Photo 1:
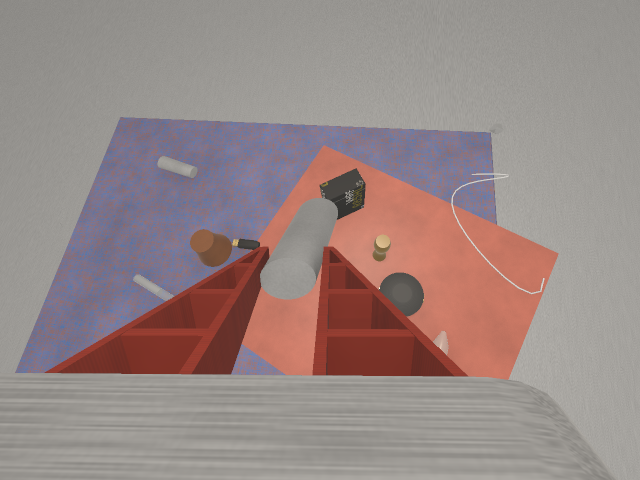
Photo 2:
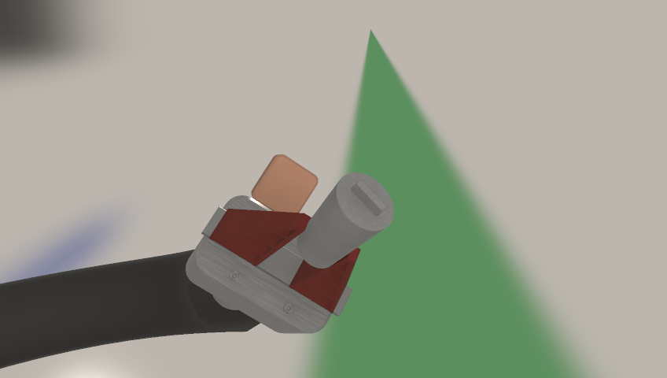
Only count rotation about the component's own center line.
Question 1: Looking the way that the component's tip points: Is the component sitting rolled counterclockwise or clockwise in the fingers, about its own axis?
Counterclockwise

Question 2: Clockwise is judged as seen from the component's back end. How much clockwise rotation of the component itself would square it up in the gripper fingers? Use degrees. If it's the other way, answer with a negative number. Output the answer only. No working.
+17.9

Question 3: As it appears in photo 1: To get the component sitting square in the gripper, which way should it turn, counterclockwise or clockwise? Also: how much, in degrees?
17.9° clockwise
